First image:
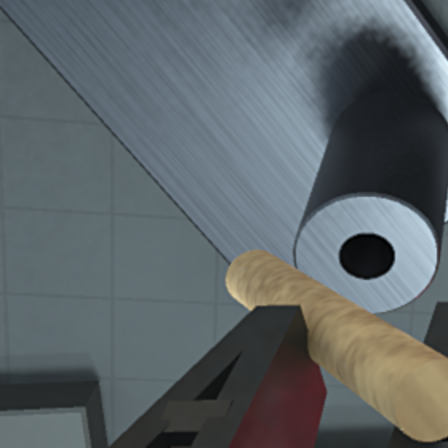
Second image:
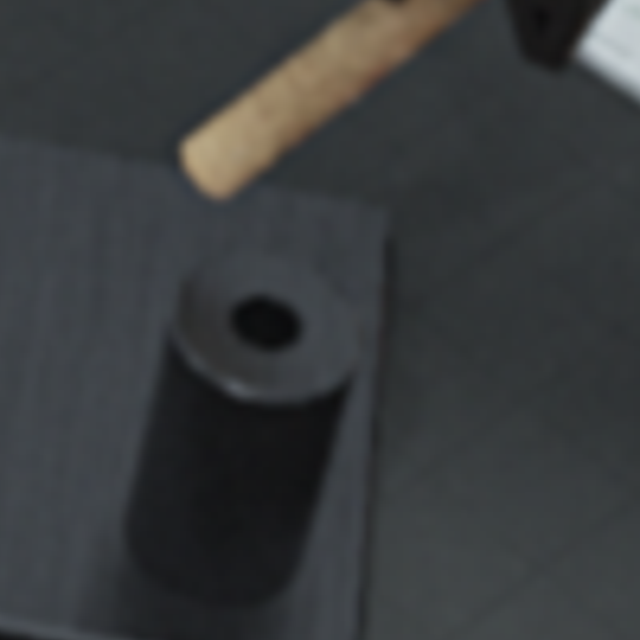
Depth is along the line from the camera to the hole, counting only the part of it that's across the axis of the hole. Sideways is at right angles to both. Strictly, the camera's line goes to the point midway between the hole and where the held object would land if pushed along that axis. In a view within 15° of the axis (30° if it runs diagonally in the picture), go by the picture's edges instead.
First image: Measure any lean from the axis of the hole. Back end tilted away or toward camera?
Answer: toward
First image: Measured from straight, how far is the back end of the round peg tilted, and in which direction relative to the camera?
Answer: 28°, toward the camera
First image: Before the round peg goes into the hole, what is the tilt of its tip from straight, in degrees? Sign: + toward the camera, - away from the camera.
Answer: -28°
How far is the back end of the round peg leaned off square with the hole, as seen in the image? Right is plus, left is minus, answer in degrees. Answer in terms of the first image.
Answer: 17°
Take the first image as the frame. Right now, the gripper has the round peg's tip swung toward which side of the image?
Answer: Left
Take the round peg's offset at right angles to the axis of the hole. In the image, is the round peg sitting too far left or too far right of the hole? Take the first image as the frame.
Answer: Left
